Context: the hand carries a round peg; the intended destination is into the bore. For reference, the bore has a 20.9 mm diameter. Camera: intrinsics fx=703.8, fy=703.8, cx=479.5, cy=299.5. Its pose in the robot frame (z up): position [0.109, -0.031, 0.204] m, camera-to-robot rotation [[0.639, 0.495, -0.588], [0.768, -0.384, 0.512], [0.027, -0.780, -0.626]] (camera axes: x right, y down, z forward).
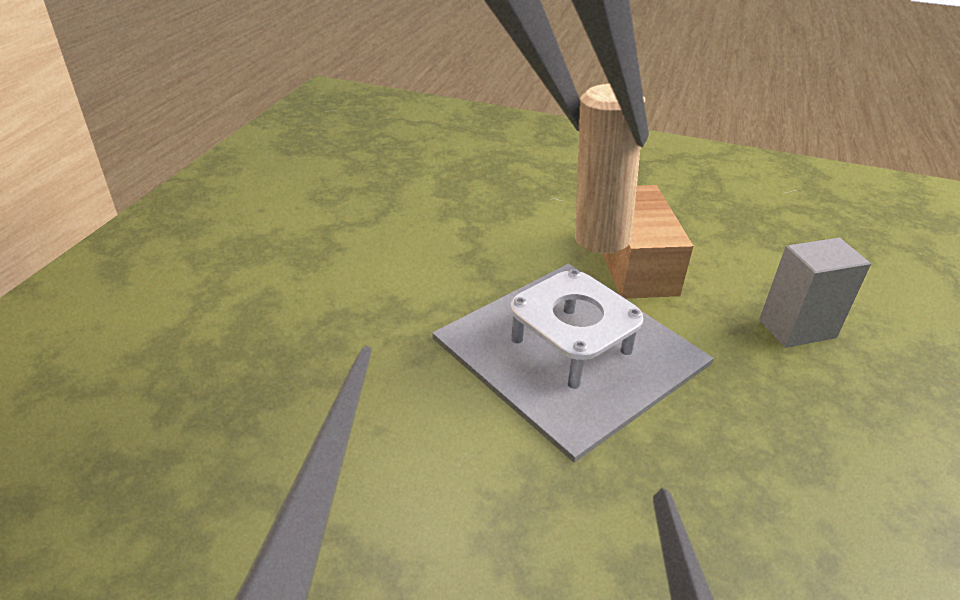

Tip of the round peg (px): (602, 242)
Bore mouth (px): (578, 310)
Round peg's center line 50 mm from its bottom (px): (611, 107)
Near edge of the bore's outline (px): (575, 326)
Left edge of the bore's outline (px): (552, 306)
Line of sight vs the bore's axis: 51.2°
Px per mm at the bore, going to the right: 2.5
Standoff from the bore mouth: 39.2 mm
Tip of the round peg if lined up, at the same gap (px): (590, 228)
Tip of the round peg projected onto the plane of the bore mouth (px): (589, 324)

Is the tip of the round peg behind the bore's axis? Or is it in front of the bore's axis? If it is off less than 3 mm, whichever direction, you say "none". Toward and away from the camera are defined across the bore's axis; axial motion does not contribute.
In front

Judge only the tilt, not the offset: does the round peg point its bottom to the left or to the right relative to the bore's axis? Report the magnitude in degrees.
Right, 4.6°

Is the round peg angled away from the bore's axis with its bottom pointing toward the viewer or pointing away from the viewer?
Toward

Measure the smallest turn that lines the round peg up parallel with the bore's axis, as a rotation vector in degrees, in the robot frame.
[-1, 5, 0]

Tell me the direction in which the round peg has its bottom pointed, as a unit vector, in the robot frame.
[0.09, 0.02, -1.00]
